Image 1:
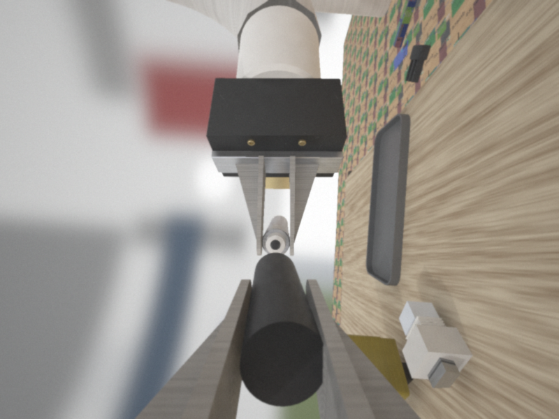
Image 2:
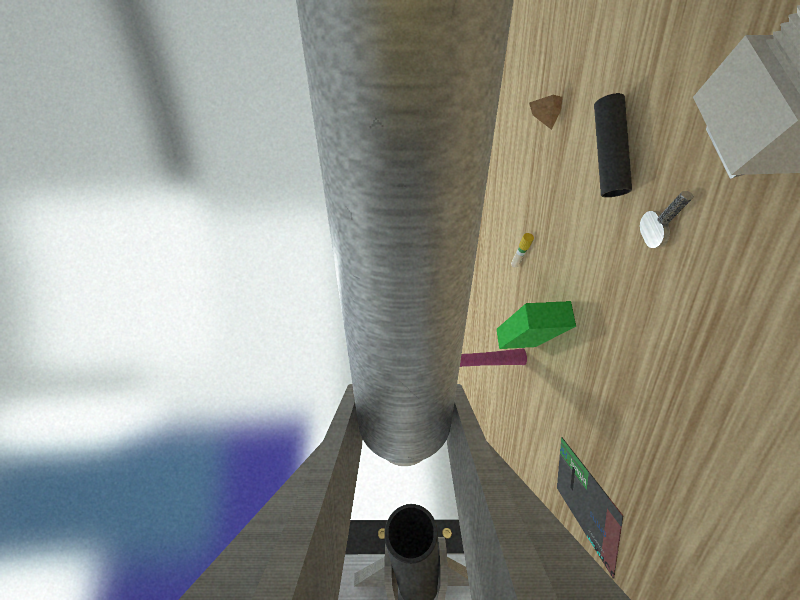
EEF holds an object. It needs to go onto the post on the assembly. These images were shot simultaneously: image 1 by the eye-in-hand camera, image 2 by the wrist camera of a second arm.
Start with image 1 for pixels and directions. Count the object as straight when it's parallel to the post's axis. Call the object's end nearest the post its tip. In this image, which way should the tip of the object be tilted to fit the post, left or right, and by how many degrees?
Right, 4 degrees

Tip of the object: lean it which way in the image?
Right
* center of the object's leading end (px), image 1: [275, 272]
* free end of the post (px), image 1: [275, 246]
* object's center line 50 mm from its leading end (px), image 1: [282, 343]
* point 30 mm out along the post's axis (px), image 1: [272, 259]
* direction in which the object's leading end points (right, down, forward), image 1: [-0.06, -0.06, 1.00]
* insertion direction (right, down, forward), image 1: [0.01, -0.06, 1.00]
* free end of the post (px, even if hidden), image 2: [404, 450]
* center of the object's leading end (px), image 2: [410, 531]
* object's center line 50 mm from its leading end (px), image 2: [417, 576]
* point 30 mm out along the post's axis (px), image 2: [404, 505]
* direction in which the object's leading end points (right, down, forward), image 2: [-0.07, -0.76, -0.65]
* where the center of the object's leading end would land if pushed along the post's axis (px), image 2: [413, 449]
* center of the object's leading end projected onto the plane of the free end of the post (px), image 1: [278, 247]

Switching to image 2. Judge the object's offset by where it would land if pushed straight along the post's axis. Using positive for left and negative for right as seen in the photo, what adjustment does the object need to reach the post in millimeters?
+1.9 mm

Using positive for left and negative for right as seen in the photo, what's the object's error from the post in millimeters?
-1.9 mm

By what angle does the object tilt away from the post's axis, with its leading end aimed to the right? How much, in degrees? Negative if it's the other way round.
-4

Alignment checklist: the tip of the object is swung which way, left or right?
left
